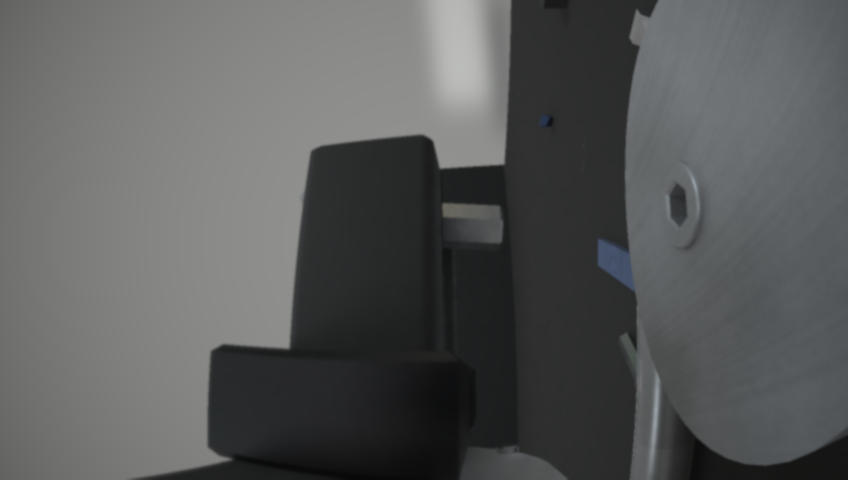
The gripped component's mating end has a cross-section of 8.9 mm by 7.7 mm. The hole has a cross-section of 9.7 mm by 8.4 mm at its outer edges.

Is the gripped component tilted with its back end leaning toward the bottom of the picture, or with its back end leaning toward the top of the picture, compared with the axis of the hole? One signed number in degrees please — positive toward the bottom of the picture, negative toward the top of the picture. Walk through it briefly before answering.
Tip at (501, 228)
10 mm back along its center line: (450, 226)
If it were straight, that would be at (450, 231)
The difference has a component of 5.2 px toward the top of the picture
At about 5.07 px/mm, that's 5.2 / 5.07 = 1.0 mm
Its back end leans asin(1.0 / 10) = 6° that way, so its tip points toward the bottom of the picture
Answer: -6

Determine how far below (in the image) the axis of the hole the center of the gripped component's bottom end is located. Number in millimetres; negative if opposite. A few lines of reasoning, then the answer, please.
Tip at (501, 228), hole at (676, 205)
Gap along the axis ≈ 39.1 mm
Pushed straight in, it lands at (680, 219)
Its miss has a component of 14.6 px toward the bottom of the picture
Scale that way ≈ 4.72 px/mm
Offset = 14.6 / 4.72 = 3.1 mm
Answer: 3.1

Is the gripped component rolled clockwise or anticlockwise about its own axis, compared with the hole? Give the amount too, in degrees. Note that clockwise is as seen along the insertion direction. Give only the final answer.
Clockwise, 10°

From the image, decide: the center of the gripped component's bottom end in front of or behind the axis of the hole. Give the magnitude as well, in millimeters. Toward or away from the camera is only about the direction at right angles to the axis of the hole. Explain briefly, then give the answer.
Tip at (501, 228), hole at (676, 205)
Gap along the axis ≈ 39.1 mm
Pushed straight in, it lands at (680, 219)
Its miss has a component of 3.6 px toward the viewer
Scale that way ≈ 2.13 px/mm
Offset = 3.6 / 2.13 = 1.7 mm
Answer: In front, 1.7 mm

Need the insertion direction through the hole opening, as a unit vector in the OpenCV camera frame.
[0.99, -0.05, -0.14]

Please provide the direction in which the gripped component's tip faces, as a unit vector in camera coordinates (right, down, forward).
[0.99, 0.05, -0.13]

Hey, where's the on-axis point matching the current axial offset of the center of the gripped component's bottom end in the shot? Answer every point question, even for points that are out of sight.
(500, 213)
